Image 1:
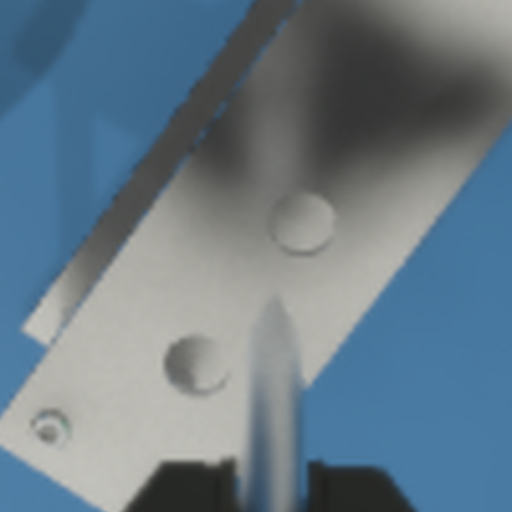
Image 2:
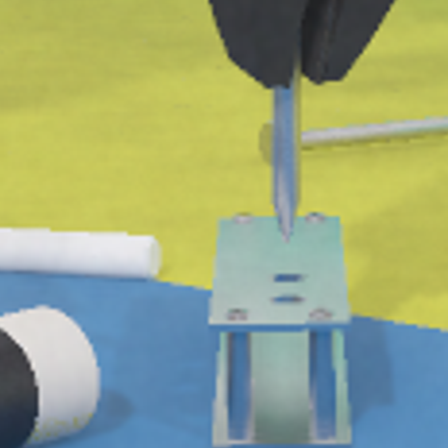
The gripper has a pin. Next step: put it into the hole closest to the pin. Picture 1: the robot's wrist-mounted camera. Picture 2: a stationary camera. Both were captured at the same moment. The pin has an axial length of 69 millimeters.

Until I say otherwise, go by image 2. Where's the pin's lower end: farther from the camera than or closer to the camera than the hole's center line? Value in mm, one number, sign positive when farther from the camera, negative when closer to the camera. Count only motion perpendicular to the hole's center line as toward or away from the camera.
-5.3

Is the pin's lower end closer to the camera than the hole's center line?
yes

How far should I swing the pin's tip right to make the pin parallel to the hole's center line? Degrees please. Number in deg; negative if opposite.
1

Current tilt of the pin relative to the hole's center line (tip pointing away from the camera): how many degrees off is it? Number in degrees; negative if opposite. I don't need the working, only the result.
1

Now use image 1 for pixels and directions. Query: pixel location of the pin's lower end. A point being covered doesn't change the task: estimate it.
(274, 296)

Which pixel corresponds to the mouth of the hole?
(302, 224)

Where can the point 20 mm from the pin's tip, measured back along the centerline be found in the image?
(273, 407)

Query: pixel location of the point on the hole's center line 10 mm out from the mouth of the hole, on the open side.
(303, 267)

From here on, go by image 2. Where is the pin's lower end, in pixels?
(286, 243)

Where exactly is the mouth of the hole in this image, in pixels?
(287, 278)

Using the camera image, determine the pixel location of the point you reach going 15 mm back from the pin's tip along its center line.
(286, 169)

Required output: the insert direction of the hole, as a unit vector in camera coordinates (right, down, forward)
[0.01, 0.96, 0.27]

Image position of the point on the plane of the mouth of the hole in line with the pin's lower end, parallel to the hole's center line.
(287, 283)

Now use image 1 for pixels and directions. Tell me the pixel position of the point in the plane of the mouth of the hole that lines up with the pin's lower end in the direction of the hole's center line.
(275, 259)

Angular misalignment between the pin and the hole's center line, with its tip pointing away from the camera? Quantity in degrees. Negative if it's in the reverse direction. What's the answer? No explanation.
-2

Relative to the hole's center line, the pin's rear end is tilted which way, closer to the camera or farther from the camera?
farther

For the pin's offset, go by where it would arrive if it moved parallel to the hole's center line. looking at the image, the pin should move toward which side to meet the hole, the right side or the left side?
the right side
